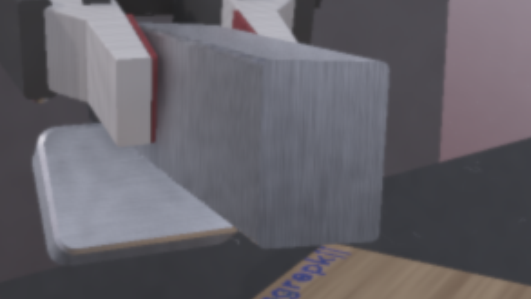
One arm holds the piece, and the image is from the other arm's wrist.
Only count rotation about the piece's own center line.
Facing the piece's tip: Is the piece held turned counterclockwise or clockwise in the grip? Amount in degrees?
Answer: clockwise, 5°
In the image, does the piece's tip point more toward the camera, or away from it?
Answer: toward
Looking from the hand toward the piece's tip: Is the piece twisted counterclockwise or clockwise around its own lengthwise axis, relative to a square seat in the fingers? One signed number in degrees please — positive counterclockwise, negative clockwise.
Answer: 5
